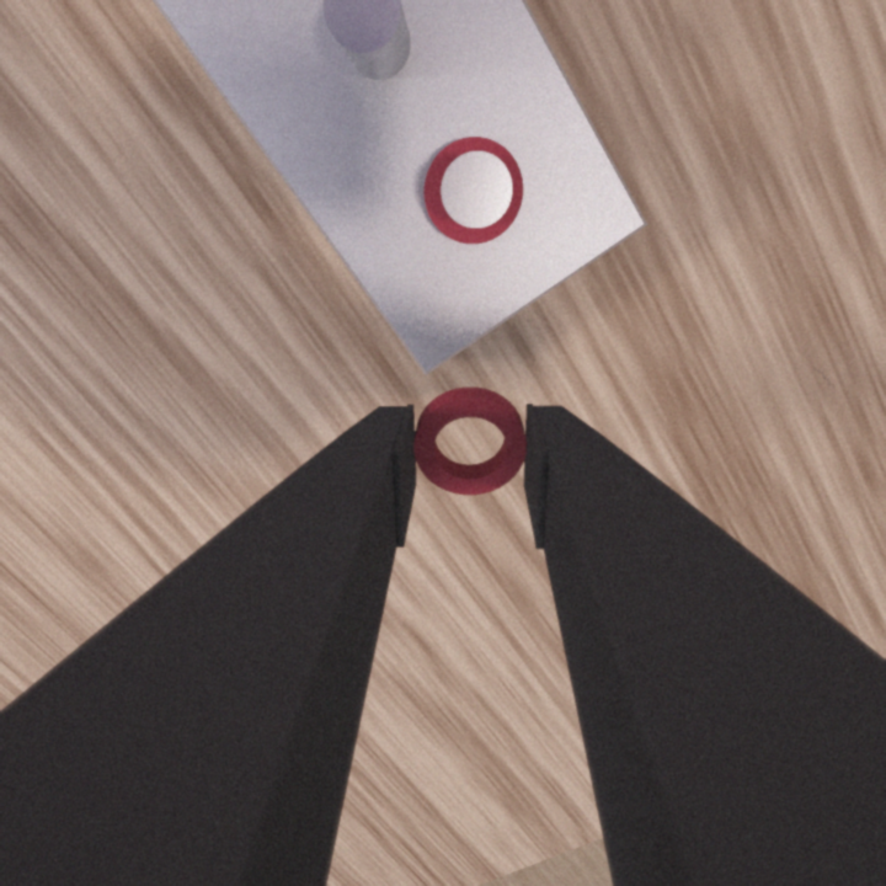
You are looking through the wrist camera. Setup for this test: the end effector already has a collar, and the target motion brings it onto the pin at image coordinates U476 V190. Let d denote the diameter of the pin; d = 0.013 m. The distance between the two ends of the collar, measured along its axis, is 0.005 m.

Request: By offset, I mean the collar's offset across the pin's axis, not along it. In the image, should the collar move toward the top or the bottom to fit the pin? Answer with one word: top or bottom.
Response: top
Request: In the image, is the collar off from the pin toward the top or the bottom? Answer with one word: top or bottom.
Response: bottom
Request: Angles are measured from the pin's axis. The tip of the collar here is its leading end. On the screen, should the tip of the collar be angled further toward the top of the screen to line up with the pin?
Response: No
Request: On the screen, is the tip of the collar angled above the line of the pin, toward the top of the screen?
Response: Yes
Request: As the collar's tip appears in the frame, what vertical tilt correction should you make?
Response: Tip tilted down
